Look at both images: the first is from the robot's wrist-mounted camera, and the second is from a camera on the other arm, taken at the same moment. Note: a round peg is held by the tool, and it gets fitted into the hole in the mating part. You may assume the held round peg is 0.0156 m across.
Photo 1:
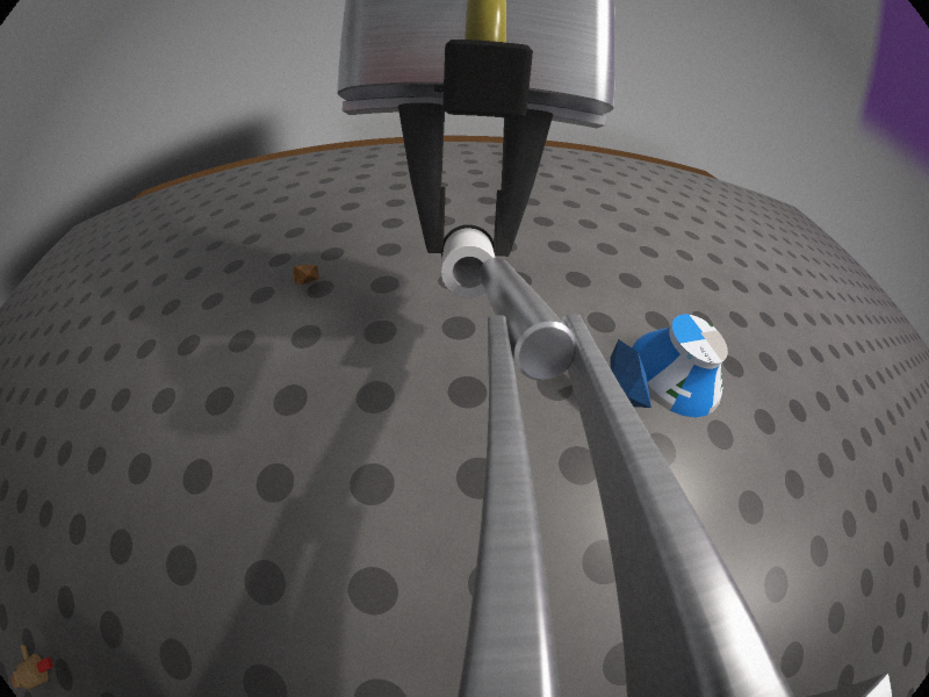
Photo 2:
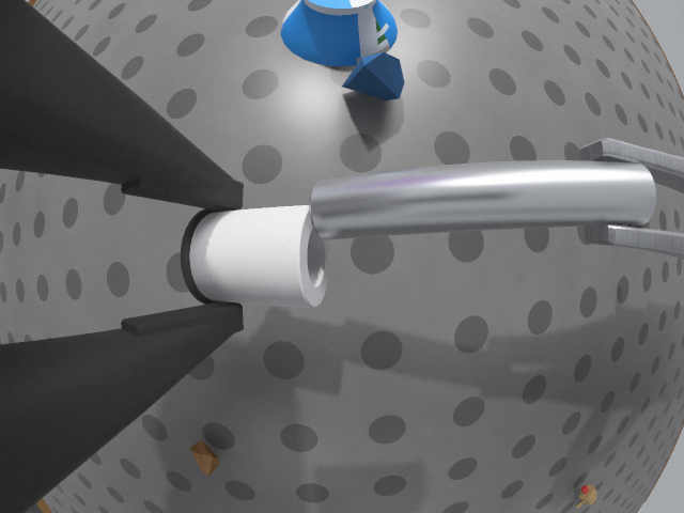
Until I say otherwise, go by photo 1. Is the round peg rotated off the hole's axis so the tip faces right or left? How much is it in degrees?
4° left

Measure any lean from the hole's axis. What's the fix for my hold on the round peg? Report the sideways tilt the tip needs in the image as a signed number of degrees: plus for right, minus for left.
4°

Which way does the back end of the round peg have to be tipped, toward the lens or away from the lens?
Away from the lens

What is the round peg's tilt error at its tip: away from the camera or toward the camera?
The tip is off by 9° away from the camera.

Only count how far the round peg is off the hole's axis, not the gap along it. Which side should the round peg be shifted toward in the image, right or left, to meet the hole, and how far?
Left, 11.8 mm
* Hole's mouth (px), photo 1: x=469, y=272
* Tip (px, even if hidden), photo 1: x=495, y=273
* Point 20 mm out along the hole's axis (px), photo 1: x=470, y=290
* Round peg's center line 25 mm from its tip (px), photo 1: x=504, y=286
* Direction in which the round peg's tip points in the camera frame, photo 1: [-0.06, -0.42, 0.91]
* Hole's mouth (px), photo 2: x=317, y=256
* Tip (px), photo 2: x=321, y=210
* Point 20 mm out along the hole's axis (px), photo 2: x=394, y=256
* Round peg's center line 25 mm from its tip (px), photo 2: x=418, y=200
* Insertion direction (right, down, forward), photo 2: [-0.98, 0.00, 0.21]
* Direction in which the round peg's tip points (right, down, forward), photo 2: [-0.93, 0.04, 0.36]
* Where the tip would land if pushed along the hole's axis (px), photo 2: x=316, y=210
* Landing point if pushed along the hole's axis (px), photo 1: x=494, y=272
